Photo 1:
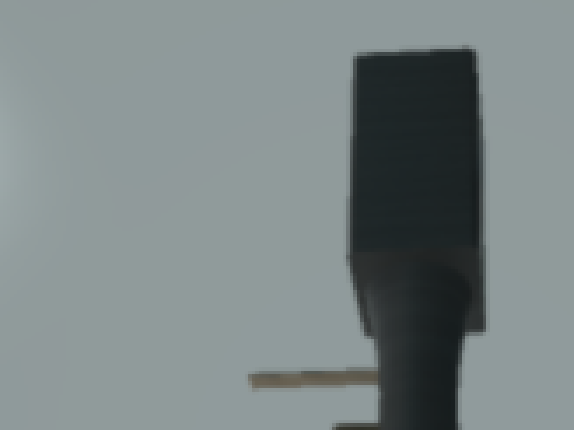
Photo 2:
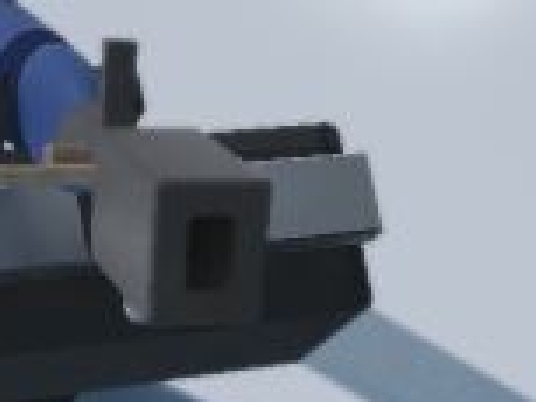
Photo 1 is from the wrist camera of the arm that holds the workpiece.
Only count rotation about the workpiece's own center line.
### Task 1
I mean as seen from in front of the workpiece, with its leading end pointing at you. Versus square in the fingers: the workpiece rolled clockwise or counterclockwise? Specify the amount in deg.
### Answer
clockwise, 5°
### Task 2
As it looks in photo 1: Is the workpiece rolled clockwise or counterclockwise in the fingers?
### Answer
counterclockwise
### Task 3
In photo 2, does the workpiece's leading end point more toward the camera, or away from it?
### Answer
toward
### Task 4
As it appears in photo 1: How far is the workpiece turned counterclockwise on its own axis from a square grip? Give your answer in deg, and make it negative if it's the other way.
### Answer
5
